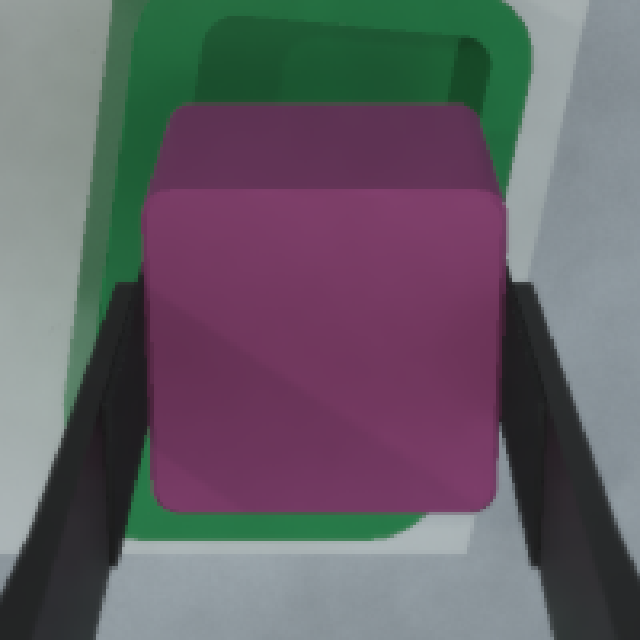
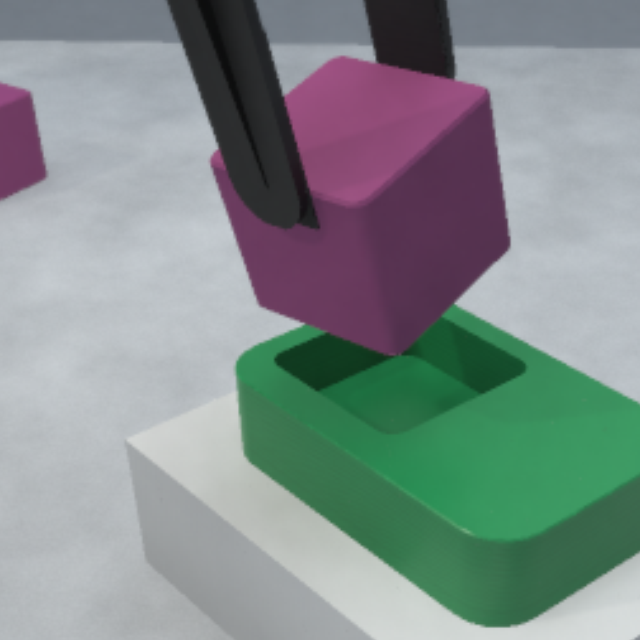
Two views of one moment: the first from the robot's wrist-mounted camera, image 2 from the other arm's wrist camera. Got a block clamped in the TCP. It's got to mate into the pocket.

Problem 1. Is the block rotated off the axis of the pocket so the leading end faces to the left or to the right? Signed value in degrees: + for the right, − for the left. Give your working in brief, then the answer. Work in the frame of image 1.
Leading end at (324, 248)
30 mm back along its center line: (324, 350)
If it were straight, that would be at (391, 359)
The difference has a component of 65.8 px to the left
At about 9.03 px/mm, that's 65.8 / 9.03 = 7.3 mm
Its tail end leans asin(7.3 / 30) = 14° that way, so its leading end points to the right
Answer: 14
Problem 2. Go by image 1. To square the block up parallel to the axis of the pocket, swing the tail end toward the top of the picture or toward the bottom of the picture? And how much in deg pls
Down, 3 degrees
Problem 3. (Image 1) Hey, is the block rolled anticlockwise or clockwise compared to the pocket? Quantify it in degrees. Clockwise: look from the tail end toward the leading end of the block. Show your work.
Across its leading end, its midline runs from (177, 248) to (471, 248)
Matched to the pocket, that would run from (178, 226) to (468, 269)
So it's rolled about 9° anticlockwise
Answer: Anticlockwise, 9 degrees
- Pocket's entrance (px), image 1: (330, 168)
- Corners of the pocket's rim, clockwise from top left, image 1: (206, 12), (496, 39), (442, 307), (166, 295)
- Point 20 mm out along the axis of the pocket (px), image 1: (369, 224)
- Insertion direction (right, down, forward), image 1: [-0.24, -0.37, 0.90]
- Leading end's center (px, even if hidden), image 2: (383, 275)
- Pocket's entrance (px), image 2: (399, 363)
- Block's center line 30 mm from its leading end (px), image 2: (350, 136)
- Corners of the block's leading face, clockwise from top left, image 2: (256, 305), (371, 203), (513, 245), (397, 358)
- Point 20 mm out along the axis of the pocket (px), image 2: (400, 275)
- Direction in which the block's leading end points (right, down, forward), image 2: [0.20, 0.61, 0.77]
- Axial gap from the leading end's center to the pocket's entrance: 23.1 mm
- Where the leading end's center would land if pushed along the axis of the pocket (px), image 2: (383, 377)
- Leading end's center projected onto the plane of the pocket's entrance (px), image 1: (283, 180)
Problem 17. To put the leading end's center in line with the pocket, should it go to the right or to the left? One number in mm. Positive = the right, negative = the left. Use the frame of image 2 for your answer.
3.4
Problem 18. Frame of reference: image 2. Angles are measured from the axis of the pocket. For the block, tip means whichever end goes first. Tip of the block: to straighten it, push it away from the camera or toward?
Toward
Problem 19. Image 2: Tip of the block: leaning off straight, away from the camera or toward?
Away
